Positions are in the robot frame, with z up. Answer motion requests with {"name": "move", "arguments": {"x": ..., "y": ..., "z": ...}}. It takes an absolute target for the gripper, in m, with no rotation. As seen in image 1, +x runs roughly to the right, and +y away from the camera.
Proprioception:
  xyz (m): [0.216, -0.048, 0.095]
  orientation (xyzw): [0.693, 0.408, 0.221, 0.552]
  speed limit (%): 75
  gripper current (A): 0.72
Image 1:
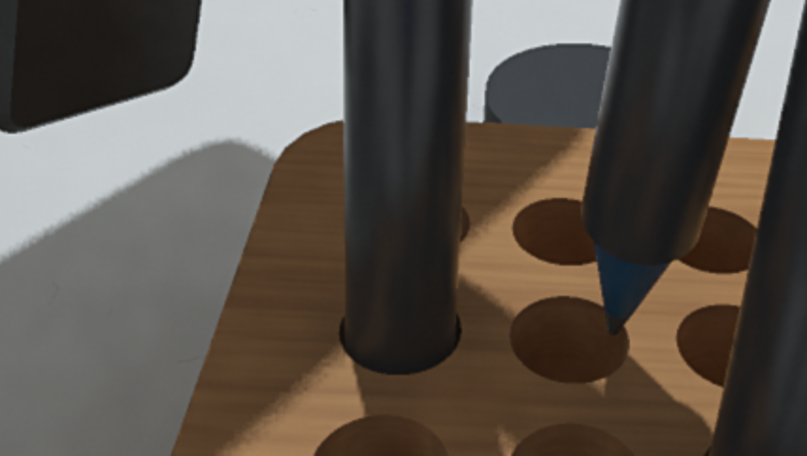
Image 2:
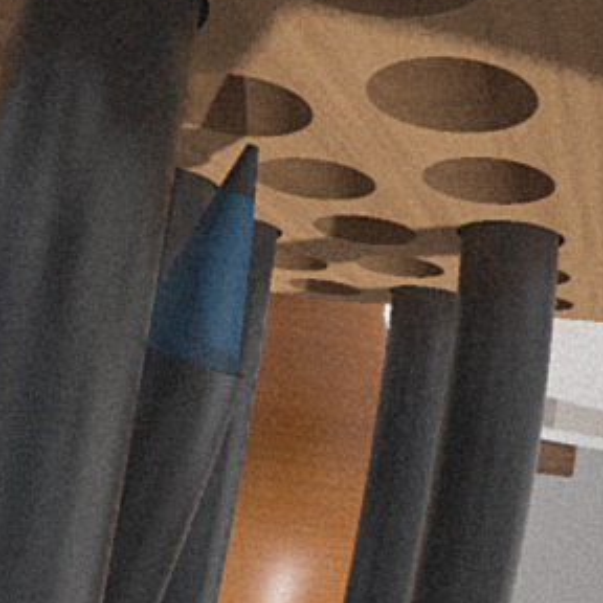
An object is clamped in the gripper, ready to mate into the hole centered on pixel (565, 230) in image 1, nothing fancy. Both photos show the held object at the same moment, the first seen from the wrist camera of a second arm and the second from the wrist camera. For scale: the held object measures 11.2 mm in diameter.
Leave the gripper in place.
{"name": "move", "arguments": {"x": 0.216, "y": -0.048, "z": 0.095}}
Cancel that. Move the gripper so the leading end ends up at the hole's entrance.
{"name": "move", "arguments": {"x": 0.212, "y": -0.030, "z": 0.093}}
